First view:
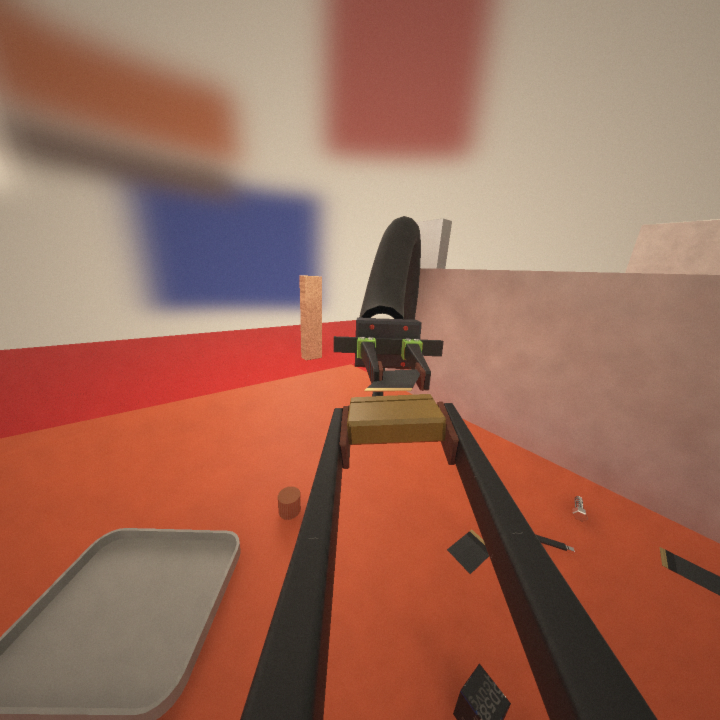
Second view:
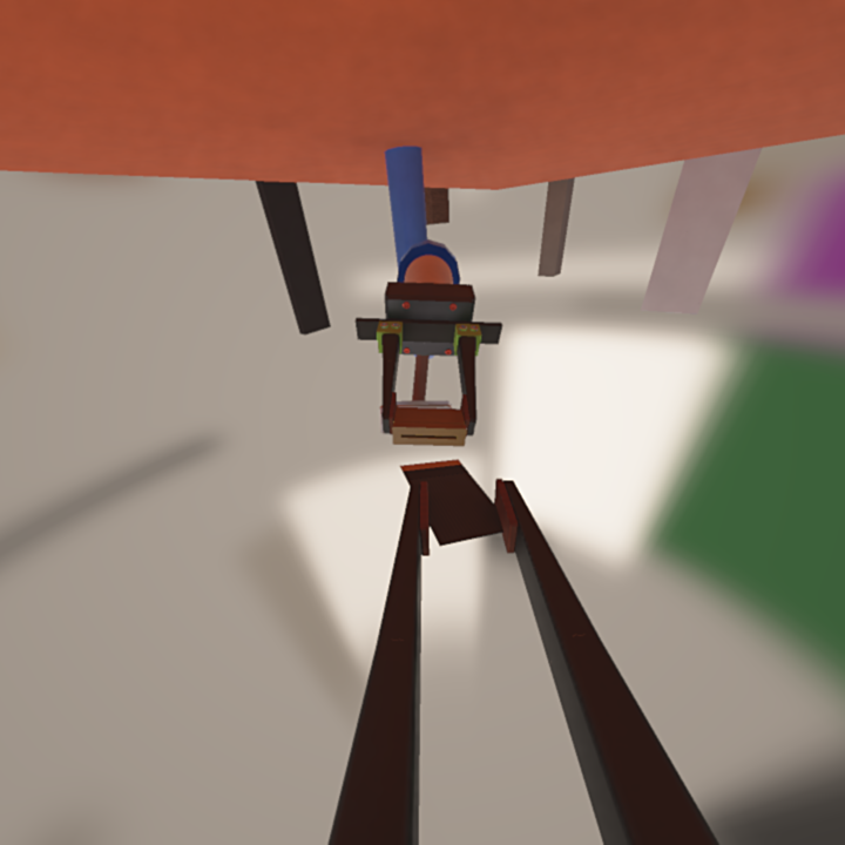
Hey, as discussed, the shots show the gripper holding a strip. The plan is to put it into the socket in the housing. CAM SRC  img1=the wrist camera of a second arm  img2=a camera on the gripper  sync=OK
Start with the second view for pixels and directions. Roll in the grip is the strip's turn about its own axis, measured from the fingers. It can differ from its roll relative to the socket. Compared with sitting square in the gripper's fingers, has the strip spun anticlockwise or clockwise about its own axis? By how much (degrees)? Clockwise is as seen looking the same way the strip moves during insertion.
Clockwise, 11°
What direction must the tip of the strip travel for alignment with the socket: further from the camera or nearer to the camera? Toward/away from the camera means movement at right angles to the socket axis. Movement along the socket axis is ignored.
Further
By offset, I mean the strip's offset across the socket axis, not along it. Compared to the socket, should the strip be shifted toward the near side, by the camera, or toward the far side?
Toward the far side, 2.3 mm.
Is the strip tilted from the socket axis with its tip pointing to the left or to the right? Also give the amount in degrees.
Left, 20°
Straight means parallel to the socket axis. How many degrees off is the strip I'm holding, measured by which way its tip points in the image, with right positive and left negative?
-20°
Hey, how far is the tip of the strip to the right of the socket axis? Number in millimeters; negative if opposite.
+0.1
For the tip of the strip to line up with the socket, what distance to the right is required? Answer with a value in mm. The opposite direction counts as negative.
-0.1
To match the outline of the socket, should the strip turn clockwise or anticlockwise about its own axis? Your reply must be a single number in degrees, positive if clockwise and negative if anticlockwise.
-5
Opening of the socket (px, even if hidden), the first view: (390, 405)
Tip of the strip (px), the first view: (386, 390)
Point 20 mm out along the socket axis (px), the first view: (387, 389)
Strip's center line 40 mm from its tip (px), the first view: (402, 370)
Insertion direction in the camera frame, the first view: [-0.02, 0.26, -0.97]
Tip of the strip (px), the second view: (430, 462)
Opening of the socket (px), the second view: (429, 437)
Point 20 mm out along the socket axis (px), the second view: (429, 460)
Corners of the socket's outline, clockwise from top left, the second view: (401, 435), (457, 436), (456, 438), (401, 437)
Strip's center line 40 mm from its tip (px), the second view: (476, 532)
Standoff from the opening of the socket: 24.5 mm
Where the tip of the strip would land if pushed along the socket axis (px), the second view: (429, 432)
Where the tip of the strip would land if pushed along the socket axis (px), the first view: (390, 410)
